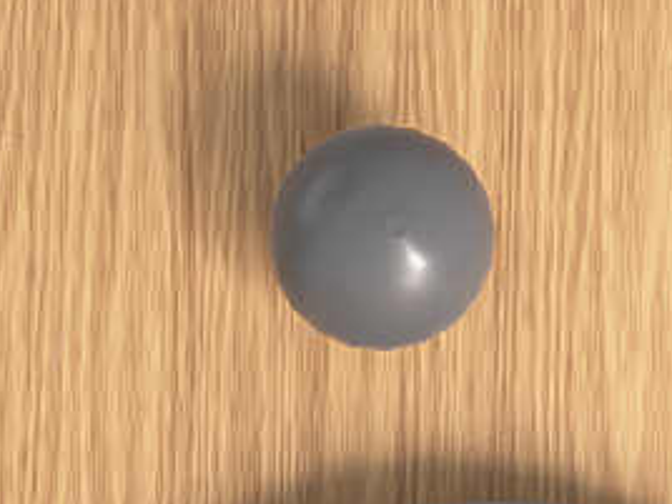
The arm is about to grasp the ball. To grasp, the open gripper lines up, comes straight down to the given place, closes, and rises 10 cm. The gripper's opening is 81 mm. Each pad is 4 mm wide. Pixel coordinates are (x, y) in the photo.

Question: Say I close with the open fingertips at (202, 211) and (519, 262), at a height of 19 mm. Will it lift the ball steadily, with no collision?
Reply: Yes.
